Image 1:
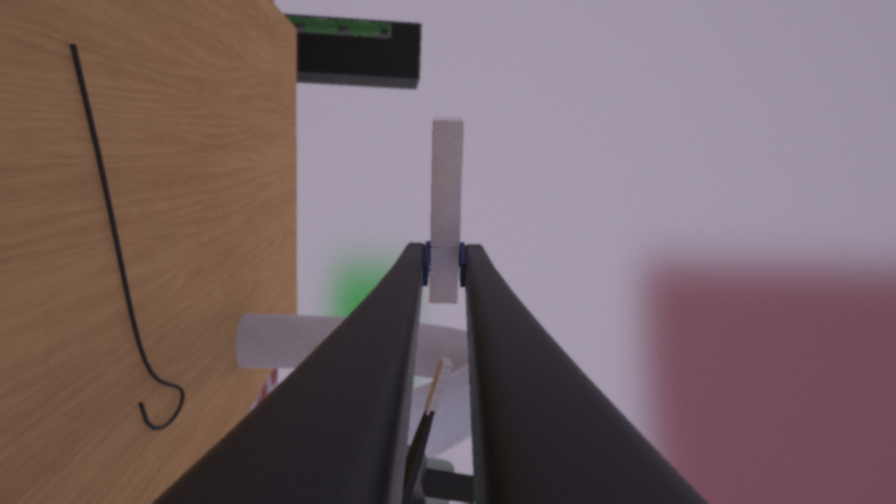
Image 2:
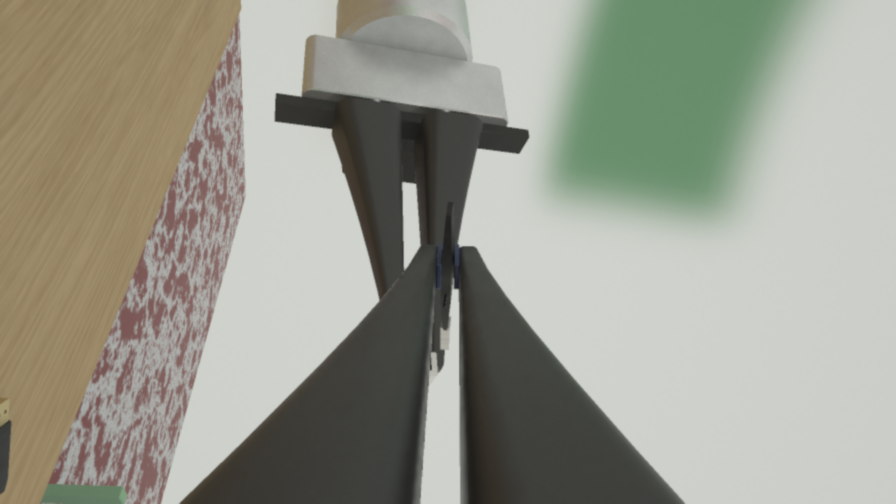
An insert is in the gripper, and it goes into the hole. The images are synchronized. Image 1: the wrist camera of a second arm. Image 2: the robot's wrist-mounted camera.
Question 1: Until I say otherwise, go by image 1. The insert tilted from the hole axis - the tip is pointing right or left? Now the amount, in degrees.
Right, 15°
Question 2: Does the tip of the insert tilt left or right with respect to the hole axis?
Right
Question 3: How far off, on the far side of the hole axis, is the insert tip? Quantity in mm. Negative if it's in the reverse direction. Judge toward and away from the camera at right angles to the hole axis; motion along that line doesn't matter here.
0.6
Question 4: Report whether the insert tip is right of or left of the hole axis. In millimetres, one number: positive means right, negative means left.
1.3
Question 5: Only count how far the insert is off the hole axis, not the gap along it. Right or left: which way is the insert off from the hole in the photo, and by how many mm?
Right, 1.3 mm
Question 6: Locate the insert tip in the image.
(446, 360)
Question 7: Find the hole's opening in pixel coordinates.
(443, 296)
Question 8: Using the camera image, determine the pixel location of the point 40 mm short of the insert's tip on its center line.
(410, 470)
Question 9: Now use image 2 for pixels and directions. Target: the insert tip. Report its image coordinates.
(445, 344)
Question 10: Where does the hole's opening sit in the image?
(426, 363)
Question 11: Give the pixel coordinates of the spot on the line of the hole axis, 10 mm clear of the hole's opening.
(433, 353)
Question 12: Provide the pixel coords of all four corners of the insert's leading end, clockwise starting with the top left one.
(441, 338), (450, 338), (448, 350), (440, 349)
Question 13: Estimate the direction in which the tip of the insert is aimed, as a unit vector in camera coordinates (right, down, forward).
[-0.02, 0.52, 0.85]
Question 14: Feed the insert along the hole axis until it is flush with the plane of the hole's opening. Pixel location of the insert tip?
(430, 365)
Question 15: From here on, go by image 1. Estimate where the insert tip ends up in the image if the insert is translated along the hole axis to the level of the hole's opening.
(448, 296)
